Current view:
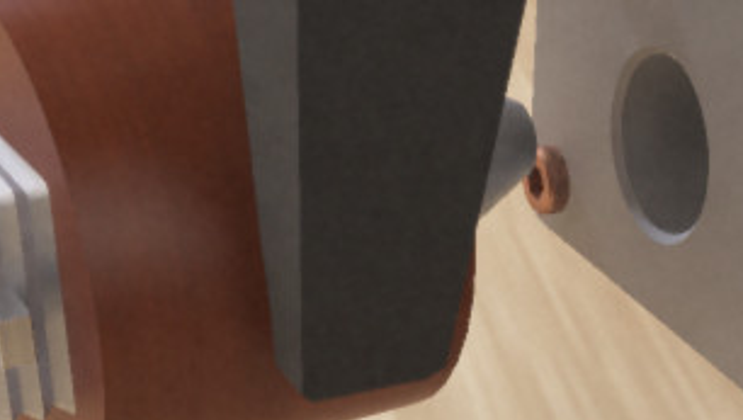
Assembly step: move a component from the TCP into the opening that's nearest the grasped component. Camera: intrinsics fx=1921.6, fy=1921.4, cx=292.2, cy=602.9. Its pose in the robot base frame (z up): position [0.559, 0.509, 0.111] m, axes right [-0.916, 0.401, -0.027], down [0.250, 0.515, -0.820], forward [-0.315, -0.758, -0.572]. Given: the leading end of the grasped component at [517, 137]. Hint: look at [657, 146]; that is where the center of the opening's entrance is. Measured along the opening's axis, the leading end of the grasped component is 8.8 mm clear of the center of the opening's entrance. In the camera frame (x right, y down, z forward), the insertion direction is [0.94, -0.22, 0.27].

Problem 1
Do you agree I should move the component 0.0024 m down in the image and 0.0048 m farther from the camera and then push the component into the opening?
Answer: No. That move goes the wrong way. Swing the component's rear end 2.5 deg up in the image and 4.0 deg farther from the camera, pivoting on its tip. Shift the component 0.0024 m down in the image and 0.0048 m closer to the camera. Then slide it straight in.
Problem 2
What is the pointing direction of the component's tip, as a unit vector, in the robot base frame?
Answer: [-1.00, -0.02, 0.01]
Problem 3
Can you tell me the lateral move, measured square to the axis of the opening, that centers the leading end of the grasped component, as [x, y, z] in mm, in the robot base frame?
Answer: [0.3, 5.3, -0.2]
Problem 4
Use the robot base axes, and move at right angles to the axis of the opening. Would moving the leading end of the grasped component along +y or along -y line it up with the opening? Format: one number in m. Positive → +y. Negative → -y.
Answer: 0.0053
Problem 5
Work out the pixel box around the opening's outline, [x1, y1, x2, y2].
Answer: [614, 55, 704, 236]
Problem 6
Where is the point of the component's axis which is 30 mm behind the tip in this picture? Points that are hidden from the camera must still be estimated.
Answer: [143, 220]
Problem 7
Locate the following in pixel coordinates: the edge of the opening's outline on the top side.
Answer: [646, 55]
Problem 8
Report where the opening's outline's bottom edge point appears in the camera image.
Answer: [668, 236]
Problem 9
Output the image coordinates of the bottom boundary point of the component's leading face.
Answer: [524, 176]
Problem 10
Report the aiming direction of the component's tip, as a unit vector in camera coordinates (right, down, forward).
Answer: [0.91, -0.27, 0.33]
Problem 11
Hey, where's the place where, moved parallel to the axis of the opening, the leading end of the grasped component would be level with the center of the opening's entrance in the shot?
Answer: [623, 119]
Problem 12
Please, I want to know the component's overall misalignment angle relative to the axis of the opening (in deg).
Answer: 4.7 deg
